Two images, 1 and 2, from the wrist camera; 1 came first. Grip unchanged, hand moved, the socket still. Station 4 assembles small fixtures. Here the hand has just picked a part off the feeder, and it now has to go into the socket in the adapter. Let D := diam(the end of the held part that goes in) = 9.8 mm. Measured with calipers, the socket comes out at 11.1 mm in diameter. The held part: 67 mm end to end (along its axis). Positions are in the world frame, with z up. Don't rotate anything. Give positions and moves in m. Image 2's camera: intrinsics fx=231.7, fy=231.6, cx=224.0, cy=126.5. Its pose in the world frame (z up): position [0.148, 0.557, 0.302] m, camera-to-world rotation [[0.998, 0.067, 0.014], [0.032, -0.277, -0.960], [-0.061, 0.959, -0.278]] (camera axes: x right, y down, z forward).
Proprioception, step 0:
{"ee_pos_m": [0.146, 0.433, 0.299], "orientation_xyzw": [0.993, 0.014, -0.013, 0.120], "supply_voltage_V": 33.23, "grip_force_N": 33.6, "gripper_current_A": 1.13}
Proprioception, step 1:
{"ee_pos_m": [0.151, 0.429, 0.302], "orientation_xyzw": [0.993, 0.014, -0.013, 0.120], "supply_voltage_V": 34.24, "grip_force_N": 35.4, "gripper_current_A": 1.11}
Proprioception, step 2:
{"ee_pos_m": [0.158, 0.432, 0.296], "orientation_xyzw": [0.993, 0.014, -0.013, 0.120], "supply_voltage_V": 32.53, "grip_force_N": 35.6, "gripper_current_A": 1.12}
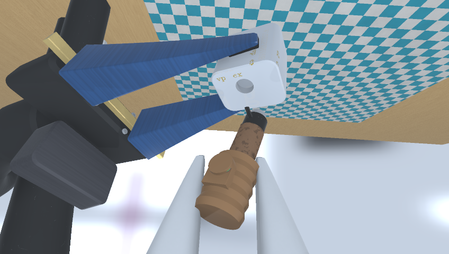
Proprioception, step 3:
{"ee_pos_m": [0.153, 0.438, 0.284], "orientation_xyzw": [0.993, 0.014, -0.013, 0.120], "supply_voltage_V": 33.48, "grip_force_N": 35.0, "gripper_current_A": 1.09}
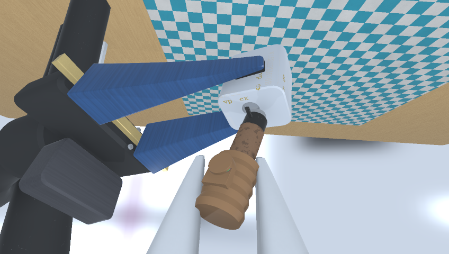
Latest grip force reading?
35.0 N
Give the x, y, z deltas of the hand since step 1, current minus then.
[0.002, 0.009, -0.018]
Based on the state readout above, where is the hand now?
[0.153, 0.438, 0.284]
